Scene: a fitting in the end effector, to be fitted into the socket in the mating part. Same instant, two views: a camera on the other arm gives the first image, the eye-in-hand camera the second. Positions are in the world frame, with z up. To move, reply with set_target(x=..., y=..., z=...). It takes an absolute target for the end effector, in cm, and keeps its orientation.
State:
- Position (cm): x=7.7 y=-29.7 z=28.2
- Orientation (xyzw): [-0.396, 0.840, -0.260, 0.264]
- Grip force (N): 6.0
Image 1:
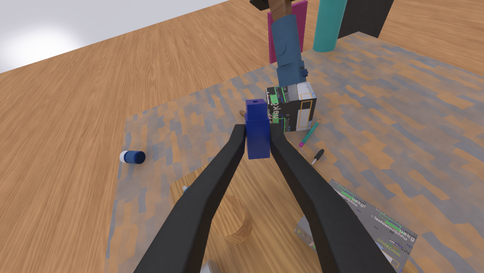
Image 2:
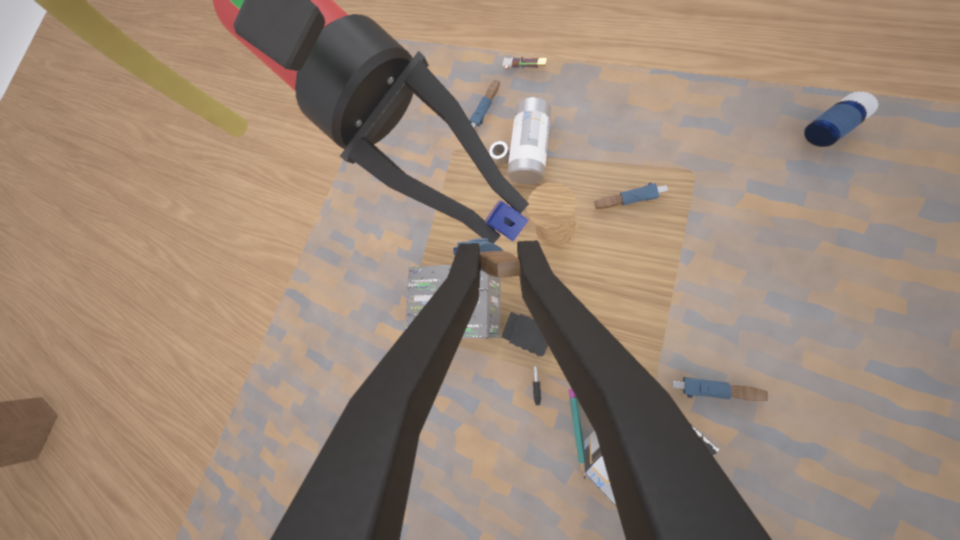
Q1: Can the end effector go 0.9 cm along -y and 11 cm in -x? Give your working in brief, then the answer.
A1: Now at x=7.7 y=-29.7 z=28.2
Move by x=-11.0 y=-0.9 z=0.0
x: 7.7 - 11.0 = -3.3
y: -29.7 - 0.9 = -30.6
z: 28.2 + 0.0 = 28.2
Answer: set_target(x=-3.3, y=-30.6, z=28.2)
